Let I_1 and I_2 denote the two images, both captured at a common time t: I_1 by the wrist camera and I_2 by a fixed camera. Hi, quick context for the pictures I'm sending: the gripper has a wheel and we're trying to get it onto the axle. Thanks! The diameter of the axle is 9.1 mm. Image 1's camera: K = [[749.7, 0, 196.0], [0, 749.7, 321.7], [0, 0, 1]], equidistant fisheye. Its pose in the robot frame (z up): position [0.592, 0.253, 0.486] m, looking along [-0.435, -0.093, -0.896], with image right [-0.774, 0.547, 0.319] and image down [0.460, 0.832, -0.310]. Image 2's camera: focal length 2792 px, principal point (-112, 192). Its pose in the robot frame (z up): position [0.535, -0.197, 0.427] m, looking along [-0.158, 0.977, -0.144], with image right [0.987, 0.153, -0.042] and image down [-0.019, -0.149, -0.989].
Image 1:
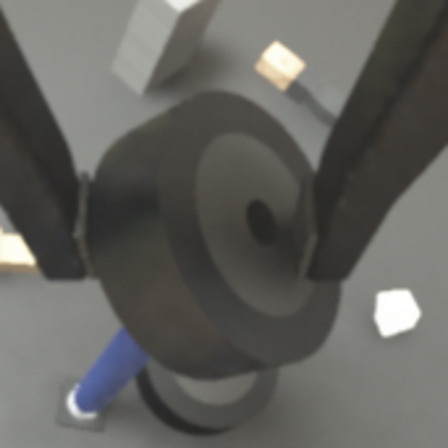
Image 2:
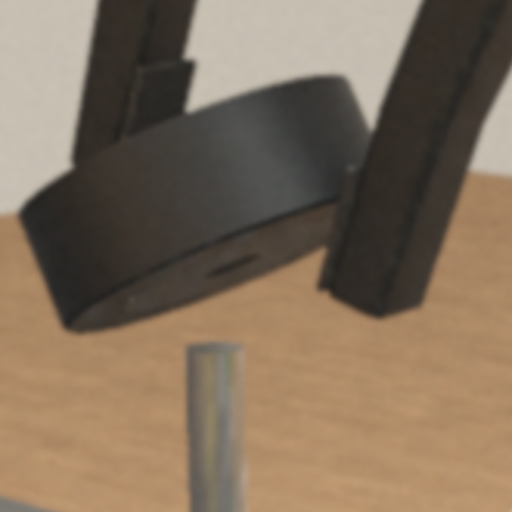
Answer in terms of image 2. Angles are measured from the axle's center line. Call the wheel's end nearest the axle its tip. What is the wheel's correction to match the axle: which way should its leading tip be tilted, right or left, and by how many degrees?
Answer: Left, 21 degrees
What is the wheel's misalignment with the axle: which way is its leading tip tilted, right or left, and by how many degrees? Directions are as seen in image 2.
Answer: Right, 21 degrees
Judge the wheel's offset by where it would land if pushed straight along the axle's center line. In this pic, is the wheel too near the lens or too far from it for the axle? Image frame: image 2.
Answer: Too near
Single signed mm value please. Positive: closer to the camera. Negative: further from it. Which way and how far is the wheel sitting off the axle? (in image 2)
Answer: 3.7
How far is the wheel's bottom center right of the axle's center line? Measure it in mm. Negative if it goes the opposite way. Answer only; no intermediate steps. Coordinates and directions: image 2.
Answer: 2.9
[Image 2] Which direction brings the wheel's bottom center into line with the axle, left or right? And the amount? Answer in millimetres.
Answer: Left, 2.9 mm
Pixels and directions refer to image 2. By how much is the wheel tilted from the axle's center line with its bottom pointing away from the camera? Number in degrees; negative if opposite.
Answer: -18
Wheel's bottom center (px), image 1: (189, 250)
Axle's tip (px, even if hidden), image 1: (190, 281)
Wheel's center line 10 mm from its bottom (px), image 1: (225, 236)
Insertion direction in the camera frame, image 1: [-0.32, 0.31, 0.90]
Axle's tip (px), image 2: (214, 347)
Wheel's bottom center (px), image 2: (231, 266)
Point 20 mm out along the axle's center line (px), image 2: (210, 219)
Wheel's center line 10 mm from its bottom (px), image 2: (206, 206)
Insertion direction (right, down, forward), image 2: [0.04, 0.99, 0.14]
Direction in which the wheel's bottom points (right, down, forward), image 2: [0.36, 0.91, -0.20]
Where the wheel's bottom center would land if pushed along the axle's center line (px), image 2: (233, 352)
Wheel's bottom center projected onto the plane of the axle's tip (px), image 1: (170, 274)
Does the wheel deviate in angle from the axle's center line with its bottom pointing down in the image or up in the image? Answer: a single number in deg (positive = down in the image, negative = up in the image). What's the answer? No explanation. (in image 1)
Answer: -1
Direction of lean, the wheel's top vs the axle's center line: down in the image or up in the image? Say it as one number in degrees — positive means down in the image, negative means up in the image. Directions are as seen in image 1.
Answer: 1
